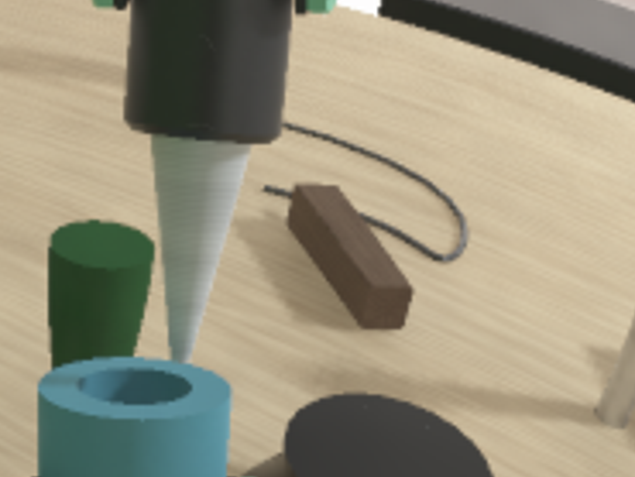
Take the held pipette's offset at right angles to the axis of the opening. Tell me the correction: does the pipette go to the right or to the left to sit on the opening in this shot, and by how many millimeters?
To the left, 5.1 millimeters
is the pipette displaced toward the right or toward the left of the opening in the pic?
toward the right
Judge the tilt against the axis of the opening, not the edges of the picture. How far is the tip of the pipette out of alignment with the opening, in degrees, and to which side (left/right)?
3.5 degrees, left
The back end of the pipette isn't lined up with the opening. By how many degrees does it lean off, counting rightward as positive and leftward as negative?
+3.5°
